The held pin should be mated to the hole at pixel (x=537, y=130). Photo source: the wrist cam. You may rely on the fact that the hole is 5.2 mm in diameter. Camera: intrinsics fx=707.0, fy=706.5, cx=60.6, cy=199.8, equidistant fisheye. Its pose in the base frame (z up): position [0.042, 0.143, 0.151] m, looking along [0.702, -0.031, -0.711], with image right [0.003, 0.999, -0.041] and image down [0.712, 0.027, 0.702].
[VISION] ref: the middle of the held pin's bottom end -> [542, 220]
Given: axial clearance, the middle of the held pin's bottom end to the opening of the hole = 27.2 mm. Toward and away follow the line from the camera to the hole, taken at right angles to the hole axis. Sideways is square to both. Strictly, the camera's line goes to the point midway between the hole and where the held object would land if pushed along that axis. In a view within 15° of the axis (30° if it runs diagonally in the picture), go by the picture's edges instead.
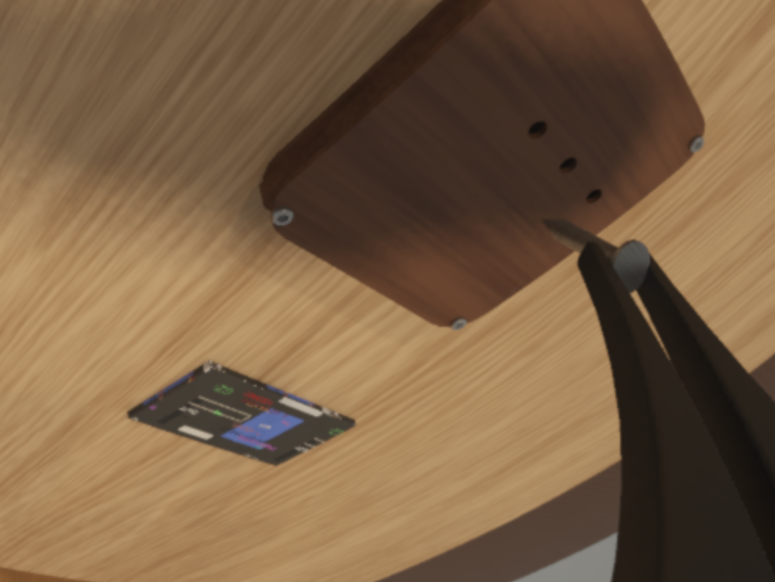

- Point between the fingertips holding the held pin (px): [608, 250]
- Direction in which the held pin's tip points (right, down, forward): [0.03, -0.27, 0.96]
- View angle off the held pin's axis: 41 degrees
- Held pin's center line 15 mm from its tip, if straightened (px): [573, 280]
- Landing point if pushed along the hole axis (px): [492, 129]

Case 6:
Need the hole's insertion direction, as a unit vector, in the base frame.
[0.00, 0.00, -1.00]

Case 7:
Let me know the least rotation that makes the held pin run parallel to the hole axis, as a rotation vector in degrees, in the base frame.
[1, 29, 0]

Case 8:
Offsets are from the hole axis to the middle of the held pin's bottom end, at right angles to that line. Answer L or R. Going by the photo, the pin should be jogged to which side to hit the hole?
R

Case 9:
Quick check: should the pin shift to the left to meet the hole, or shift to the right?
It should shift to the right.

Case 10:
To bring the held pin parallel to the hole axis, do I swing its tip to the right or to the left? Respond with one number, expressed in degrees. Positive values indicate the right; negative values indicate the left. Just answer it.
22

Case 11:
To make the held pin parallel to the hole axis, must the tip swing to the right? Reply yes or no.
Yes

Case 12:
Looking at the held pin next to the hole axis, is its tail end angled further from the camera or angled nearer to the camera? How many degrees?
20 degrees nearer

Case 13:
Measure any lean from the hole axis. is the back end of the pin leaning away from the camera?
no

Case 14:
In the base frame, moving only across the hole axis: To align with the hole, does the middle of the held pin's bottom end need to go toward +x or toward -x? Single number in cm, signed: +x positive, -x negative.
-0.10
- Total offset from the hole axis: 1.26 cm
